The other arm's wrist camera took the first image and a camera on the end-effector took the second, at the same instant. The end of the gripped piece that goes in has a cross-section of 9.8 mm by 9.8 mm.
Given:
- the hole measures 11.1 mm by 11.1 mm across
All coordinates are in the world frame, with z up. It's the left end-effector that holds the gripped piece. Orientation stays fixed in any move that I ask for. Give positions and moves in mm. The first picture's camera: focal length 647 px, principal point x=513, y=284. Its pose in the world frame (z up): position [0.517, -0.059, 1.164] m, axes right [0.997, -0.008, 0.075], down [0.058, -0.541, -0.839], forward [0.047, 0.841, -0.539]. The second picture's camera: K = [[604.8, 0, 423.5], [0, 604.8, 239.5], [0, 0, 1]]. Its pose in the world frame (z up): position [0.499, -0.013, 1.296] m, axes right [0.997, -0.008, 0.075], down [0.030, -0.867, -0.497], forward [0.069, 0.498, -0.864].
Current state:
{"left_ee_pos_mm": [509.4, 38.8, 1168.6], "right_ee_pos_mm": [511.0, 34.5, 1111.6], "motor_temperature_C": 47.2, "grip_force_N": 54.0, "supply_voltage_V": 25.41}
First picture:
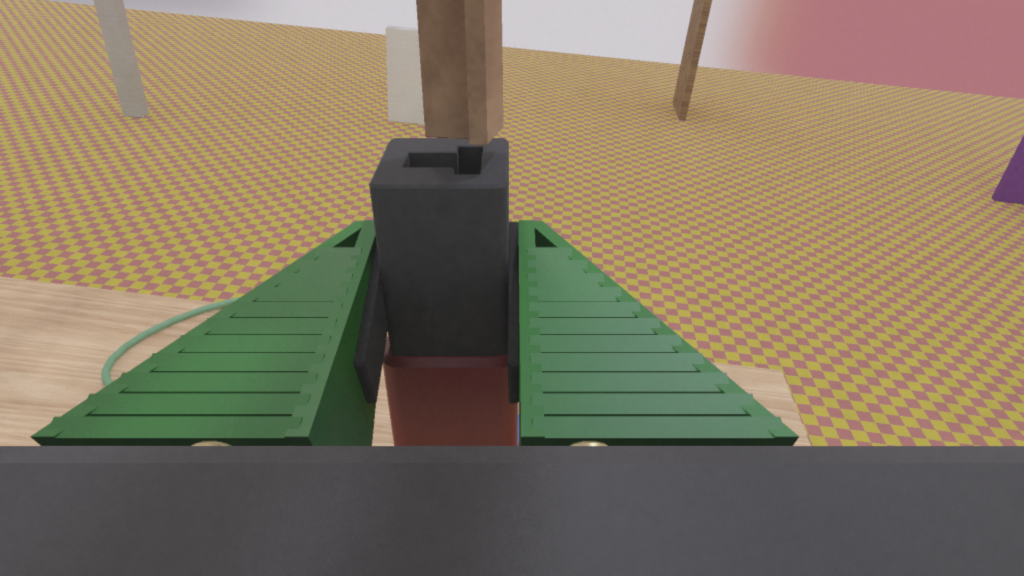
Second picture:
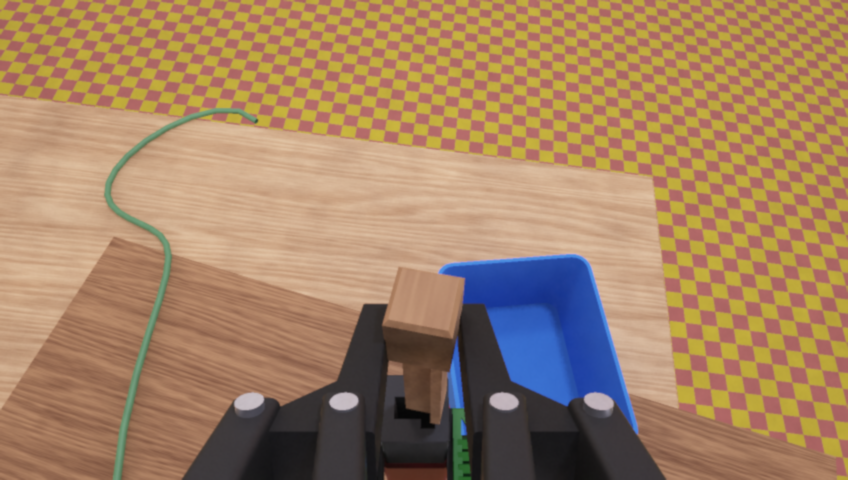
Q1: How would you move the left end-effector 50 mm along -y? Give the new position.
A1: [509.4, -11.2, 1168.6]
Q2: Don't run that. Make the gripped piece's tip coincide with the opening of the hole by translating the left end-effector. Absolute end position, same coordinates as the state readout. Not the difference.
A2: [506.7, 38.7, 1164.8]
